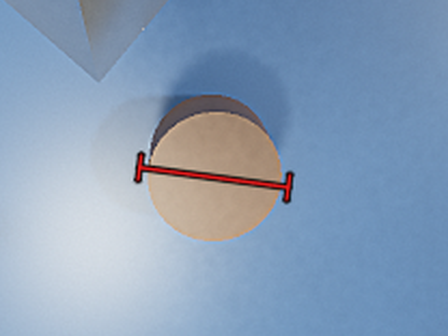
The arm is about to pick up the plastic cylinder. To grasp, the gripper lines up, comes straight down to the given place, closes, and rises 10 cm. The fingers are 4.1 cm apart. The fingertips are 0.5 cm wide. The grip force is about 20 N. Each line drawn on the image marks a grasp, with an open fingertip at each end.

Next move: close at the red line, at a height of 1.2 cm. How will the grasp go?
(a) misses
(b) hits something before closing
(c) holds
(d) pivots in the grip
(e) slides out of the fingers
c
